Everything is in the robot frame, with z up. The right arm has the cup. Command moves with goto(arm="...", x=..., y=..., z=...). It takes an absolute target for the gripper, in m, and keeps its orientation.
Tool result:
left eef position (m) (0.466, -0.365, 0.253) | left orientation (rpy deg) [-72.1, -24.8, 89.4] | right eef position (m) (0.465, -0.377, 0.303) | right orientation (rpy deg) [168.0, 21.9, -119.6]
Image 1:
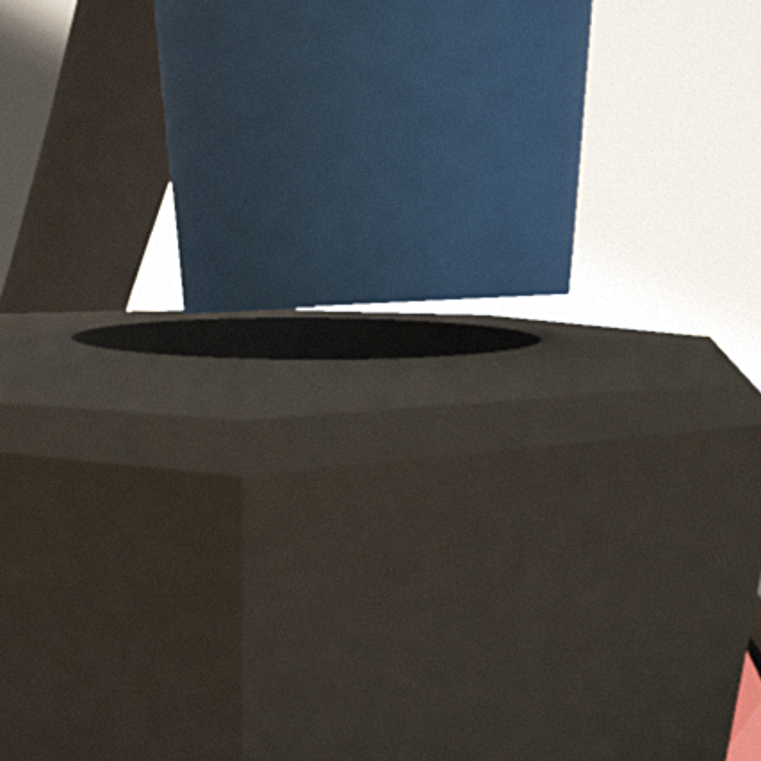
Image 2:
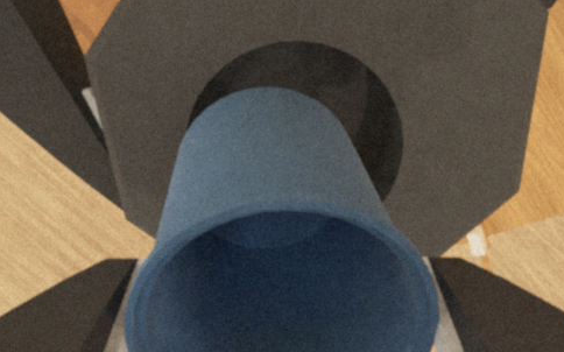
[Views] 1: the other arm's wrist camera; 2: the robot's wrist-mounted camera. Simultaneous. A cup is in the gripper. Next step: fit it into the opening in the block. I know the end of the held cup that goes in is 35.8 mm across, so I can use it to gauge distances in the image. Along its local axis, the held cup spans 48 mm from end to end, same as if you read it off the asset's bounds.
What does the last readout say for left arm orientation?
[-72.1, -24.8, 89.4]
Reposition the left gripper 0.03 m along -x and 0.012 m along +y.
goto(arm="left", x=0.436, y=-0.353, z=0.253)
